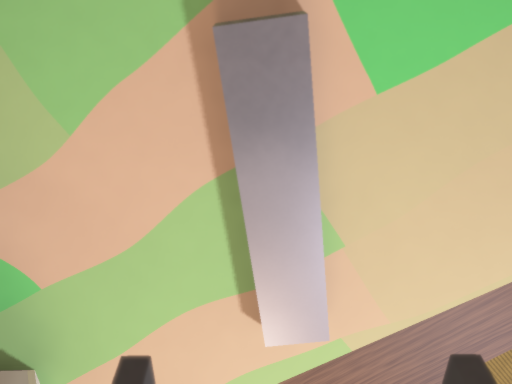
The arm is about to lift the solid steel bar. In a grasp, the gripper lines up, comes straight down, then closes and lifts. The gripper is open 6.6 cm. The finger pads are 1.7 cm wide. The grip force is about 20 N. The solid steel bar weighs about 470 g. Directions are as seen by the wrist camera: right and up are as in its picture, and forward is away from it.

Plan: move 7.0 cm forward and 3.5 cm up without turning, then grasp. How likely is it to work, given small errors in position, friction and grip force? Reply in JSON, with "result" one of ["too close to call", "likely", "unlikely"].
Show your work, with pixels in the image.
Open fingertips: (197, 212) and (363, 211)
Their height above the table: 1.5 cm
Way in: clear.
Between the pads: nothing. They close 0.2 cm short of it.
Answer: {"result": "unlikely"}
